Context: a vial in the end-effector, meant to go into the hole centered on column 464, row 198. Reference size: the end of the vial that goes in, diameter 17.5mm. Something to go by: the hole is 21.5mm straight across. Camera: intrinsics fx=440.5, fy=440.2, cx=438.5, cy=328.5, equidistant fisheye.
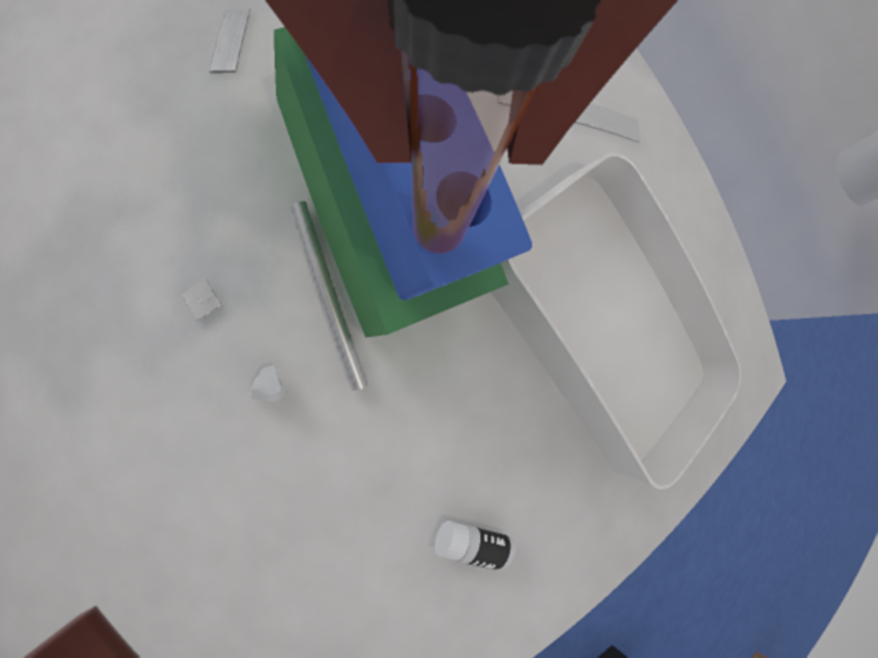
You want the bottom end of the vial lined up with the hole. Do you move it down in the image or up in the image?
up

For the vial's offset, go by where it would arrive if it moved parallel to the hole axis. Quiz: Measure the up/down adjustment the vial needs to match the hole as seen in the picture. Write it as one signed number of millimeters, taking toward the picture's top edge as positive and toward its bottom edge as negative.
+13.9 mm

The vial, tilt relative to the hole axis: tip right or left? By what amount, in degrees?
right, 14°

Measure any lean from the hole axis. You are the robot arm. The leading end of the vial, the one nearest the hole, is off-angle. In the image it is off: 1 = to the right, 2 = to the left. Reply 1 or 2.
1

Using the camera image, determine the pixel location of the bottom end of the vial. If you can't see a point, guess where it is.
[439, 228]

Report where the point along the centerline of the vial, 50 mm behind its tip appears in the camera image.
[450, 175]

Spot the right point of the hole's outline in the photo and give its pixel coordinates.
[491, 201]

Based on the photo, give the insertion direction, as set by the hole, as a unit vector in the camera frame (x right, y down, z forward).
[-0.30, 0.04, 0.95]

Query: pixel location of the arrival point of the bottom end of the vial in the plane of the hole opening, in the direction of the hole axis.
[434, 232]
